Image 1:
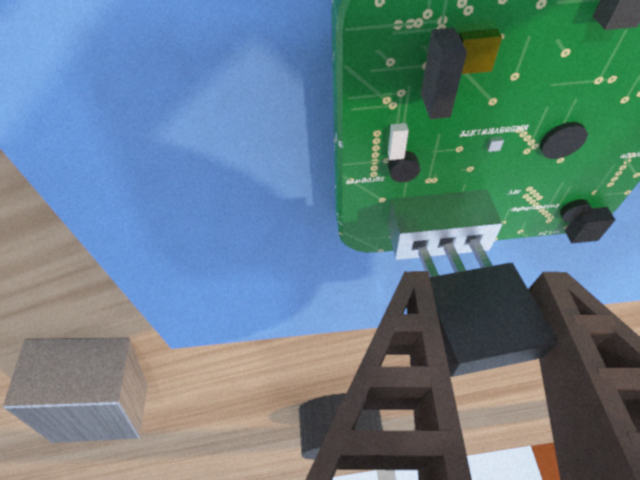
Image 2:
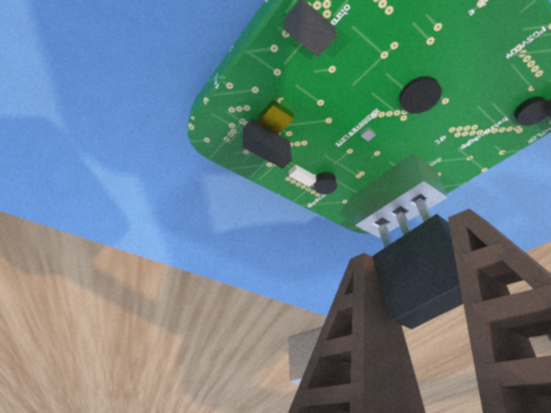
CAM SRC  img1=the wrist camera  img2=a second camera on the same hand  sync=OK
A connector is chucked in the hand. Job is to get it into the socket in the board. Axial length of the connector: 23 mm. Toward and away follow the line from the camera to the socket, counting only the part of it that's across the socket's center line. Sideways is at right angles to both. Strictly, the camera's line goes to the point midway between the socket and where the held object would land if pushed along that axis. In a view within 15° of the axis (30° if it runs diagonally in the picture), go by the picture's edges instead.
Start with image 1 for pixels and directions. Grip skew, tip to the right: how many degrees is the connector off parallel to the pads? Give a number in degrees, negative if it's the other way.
-12

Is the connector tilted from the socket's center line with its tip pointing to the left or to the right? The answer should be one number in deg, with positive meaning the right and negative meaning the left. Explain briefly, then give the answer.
Tip at [447, 245]
20 mm back along its center line: [494, 342]
If it were straight, that would be at [480, 346]
The difference has a component of 14.9 px to the right
At about 6.49 px/mm, that's 14.9 / 6.49 = 2.3 mm
Its back end leans asin(2.3 / 20) = 7° that way, so its tip points to the left
Answer: -7

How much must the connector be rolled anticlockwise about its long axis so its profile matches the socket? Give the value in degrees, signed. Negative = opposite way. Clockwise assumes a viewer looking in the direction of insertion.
2

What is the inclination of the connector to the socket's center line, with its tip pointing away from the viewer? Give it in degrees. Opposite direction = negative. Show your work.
If it were straight, the connector would be seen about 59° from end-on
It's seen about 59° from end-on
Its back end leans 59 - 59 = 0°
Answer: 0
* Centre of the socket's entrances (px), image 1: [446, 242]
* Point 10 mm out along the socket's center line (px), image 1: [461, 288]
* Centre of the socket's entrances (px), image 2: [399, 212]
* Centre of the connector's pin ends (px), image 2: [400, 214]
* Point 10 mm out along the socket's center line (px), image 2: [410, 250]
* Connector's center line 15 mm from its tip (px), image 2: [423, 270]
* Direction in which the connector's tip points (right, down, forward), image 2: [-0.06, -0.70, 0.71]
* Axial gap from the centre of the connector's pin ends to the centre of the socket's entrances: 0.8 mm
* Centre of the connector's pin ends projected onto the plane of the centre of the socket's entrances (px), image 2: [399, 212]
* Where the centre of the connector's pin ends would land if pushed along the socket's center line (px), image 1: [446, 242]
